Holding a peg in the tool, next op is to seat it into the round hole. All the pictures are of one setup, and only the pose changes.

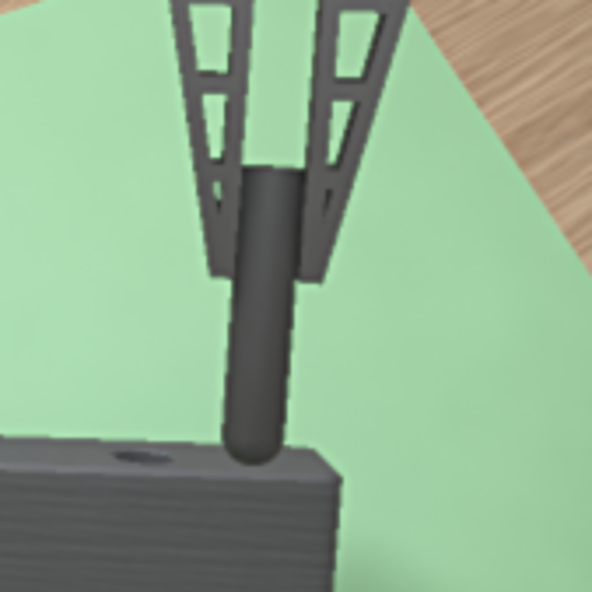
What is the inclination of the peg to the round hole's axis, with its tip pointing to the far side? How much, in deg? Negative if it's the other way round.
-3.0

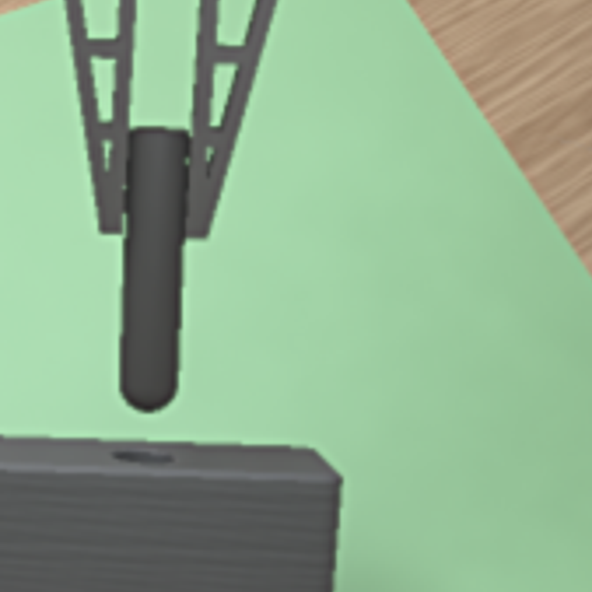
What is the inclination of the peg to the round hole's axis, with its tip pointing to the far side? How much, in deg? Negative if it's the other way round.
0.6

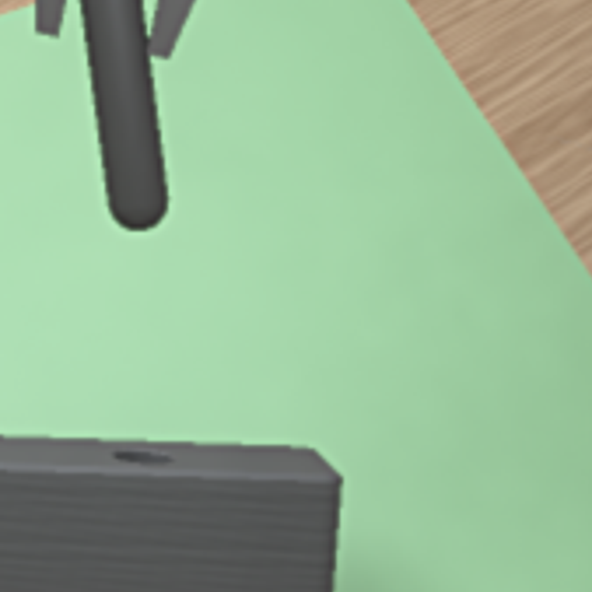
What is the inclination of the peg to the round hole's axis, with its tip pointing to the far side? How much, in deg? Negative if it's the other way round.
4.1
